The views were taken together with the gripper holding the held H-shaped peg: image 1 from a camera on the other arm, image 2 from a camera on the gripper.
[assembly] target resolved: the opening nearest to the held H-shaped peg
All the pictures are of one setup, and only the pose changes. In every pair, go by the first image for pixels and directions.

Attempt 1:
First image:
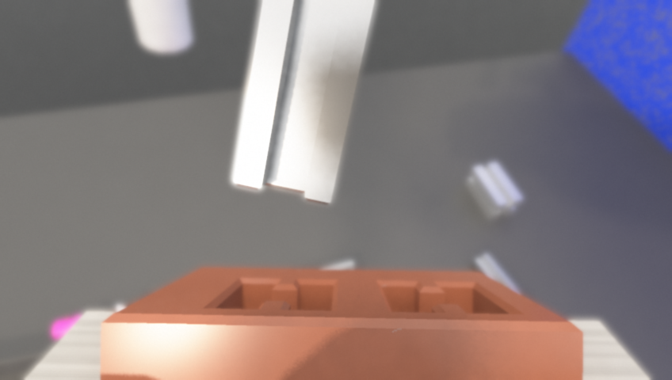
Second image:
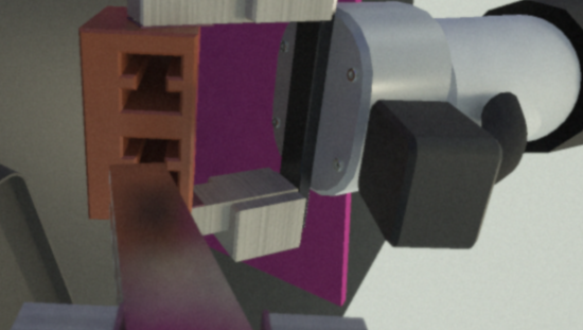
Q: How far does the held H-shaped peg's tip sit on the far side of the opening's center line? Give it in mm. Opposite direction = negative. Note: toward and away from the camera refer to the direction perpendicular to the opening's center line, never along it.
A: 1.8
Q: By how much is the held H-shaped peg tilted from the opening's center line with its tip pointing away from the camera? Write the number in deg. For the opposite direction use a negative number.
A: 14
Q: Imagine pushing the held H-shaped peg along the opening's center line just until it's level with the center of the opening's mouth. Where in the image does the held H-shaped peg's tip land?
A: [288, 289]

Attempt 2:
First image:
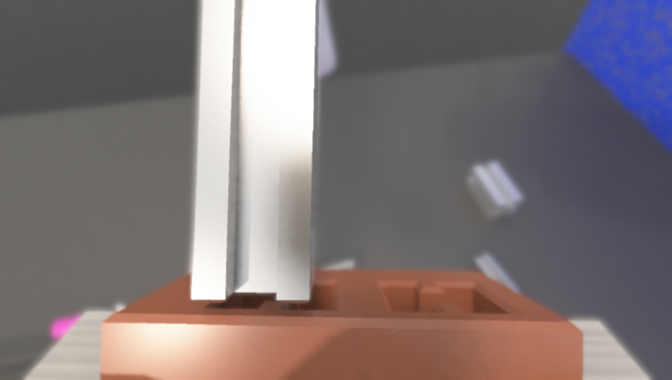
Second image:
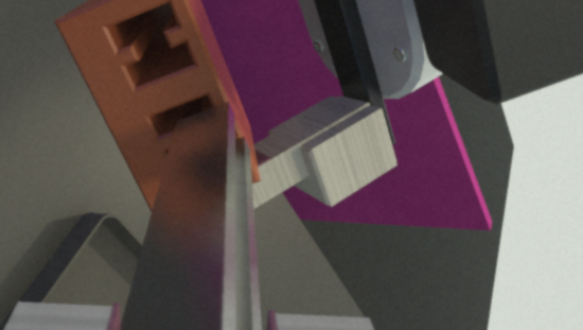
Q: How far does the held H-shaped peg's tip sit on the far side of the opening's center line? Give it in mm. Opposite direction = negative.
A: -6.1
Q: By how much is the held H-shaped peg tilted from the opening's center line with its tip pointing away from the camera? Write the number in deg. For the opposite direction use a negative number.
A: -3
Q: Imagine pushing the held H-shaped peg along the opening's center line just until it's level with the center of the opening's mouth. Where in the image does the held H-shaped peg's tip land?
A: [261, 302]
